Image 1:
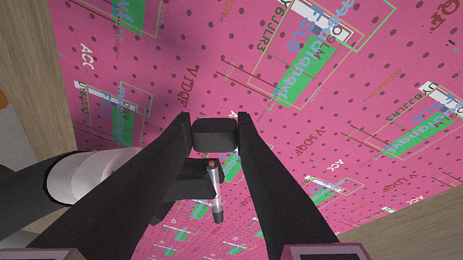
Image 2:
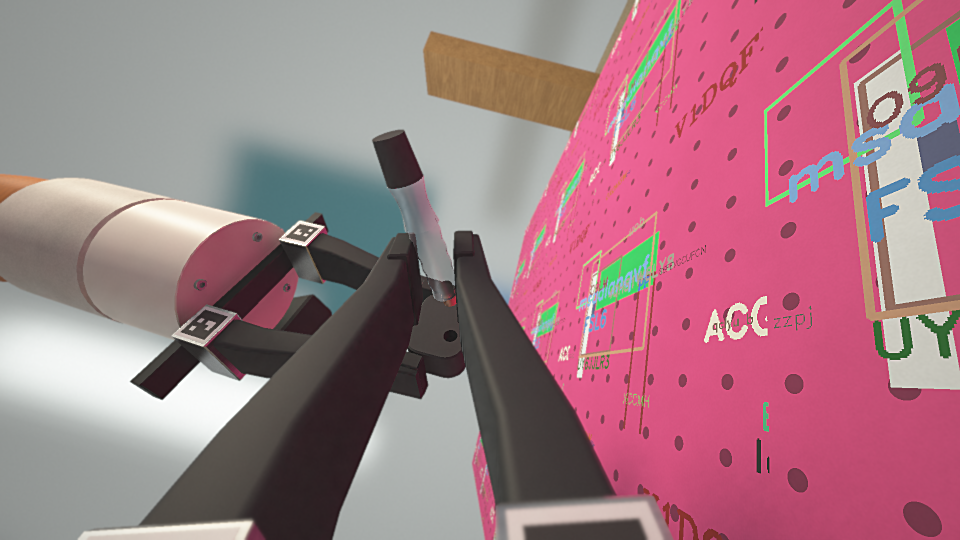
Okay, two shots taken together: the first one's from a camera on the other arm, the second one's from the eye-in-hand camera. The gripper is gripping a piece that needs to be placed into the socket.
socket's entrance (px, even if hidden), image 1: (209, 140)
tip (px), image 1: (211, 161)
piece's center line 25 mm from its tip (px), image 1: (214, 187)
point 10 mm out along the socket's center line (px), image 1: (210, 150)
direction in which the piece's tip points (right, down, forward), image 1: [-0.09, -0.97, -0.20]
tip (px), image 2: (451, 302)
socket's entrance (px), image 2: (450, 335)
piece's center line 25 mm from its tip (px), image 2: (429, 244)
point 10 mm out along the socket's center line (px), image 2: (448, 321)
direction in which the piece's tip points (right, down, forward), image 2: [0.23, 0.79, 0.57]
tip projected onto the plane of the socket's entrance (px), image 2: (454, 337)
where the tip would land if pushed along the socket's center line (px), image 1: (209, 138)
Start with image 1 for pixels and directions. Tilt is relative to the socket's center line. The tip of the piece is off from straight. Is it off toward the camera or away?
away
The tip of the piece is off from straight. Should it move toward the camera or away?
toward
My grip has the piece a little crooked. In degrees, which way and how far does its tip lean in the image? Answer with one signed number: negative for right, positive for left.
2.8°
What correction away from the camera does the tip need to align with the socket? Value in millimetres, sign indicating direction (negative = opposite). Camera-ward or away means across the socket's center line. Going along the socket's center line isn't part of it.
-2.1
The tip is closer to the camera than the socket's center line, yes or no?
no
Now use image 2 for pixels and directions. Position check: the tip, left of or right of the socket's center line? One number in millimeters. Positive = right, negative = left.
+1.8
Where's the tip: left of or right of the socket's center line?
right
